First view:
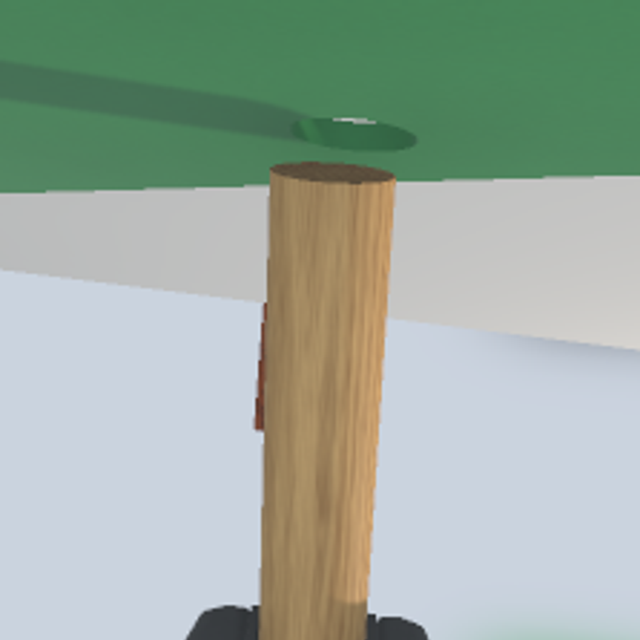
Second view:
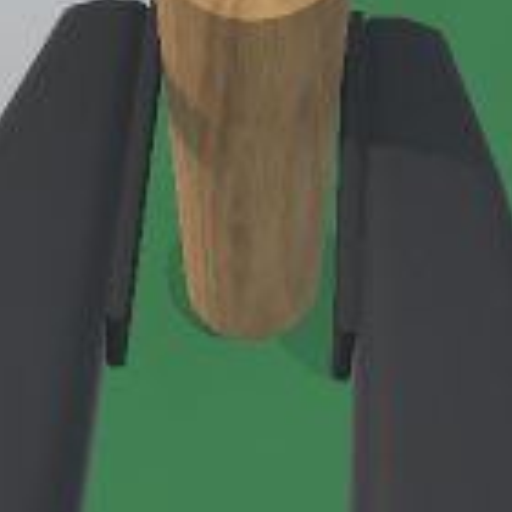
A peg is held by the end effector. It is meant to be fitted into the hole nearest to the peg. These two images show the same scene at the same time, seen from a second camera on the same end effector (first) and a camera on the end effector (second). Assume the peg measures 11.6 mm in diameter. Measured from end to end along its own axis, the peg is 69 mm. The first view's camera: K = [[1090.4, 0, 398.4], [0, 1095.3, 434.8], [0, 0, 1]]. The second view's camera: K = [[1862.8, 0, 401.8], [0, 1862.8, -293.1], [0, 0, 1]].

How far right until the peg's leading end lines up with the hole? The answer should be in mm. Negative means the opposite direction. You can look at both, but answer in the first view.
1.6
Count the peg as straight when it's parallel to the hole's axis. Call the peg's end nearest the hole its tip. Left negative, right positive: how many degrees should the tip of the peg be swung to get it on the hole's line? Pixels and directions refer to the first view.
2°
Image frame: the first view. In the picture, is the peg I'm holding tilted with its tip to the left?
Yes
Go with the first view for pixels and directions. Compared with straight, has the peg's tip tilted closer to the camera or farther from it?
Closer to the camera.
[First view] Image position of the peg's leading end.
[333, 172]
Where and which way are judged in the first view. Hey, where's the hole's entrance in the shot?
[353, 135]
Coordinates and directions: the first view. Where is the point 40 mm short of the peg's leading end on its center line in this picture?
[315, 557]
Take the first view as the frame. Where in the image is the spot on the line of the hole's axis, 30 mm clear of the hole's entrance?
[327, 462]
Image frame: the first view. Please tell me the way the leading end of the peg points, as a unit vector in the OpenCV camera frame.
[0.07, -0.92, -0.38]
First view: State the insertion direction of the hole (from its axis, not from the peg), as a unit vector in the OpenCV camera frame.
[0.08, -1.00, -0.02]
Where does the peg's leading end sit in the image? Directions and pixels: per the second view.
[253, 272]
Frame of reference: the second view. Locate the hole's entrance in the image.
[235, 268]
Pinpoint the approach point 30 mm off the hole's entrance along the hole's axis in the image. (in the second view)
[231, 307]
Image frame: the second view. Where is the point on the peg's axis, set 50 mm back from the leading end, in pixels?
[253, 53]
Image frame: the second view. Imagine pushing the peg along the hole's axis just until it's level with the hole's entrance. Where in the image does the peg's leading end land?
[253, 268]
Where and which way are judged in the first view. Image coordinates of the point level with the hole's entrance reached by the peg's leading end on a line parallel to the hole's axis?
[336, 134]
